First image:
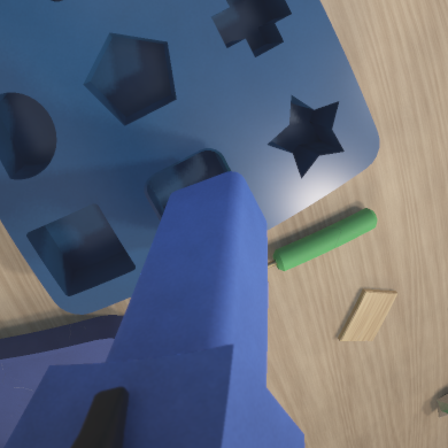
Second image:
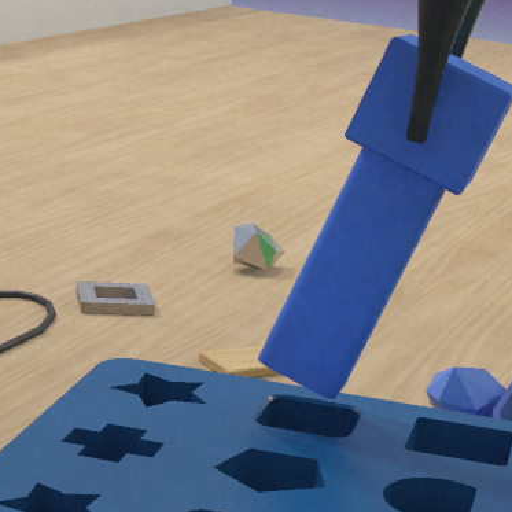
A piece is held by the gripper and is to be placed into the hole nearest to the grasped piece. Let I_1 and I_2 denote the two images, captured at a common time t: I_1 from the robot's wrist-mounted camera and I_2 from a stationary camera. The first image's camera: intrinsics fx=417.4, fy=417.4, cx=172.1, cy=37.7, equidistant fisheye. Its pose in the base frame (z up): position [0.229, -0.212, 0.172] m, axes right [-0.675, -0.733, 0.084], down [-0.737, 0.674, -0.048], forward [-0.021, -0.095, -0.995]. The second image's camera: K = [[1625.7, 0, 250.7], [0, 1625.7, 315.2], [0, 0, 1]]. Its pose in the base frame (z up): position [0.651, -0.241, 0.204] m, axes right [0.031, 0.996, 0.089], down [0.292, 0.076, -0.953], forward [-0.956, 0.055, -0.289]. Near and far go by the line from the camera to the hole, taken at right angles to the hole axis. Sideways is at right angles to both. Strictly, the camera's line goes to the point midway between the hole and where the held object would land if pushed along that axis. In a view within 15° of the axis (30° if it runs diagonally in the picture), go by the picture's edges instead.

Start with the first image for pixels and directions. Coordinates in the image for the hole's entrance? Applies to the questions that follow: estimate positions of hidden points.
(196, 198)

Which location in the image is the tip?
(218, 213)

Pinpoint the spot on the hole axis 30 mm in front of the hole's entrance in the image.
(210, 231)

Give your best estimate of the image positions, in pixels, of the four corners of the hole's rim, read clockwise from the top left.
(141, 183), (214, 145), (249, 211), (178, 247)

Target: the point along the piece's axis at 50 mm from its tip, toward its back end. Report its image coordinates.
(198, 326)

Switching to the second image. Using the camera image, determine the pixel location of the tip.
(301, 371)

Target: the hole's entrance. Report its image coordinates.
(308, 415)

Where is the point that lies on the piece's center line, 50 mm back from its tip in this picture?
(373, 230)

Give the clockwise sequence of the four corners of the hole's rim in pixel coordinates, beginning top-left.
(273, 393), (362, 408), (345, 438), (252, 422)

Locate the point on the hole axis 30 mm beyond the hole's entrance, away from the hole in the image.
(318, 323)

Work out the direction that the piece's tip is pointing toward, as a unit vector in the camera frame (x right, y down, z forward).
[-0.43, 0.87, 0.26]

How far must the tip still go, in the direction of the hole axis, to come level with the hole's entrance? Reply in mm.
12.5 mm

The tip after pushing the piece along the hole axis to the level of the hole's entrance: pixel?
(298, 409)

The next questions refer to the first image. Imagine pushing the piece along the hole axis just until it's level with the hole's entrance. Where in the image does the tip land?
(211, 201)

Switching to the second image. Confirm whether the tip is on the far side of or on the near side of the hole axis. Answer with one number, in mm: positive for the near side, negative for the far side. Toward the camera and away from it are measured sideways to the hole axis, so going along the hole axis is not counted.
-4.4

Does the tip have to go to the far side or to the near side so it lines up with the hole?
near side

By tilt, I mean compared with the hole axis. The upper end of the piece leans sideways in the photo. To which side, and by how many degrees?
Right, 20°

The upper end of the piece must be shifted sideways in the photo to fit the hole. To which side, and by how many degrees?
Left, 20°

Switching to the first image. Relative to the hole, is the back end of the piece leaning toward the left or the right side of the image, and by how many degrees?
Toward the left side, 19 degrees
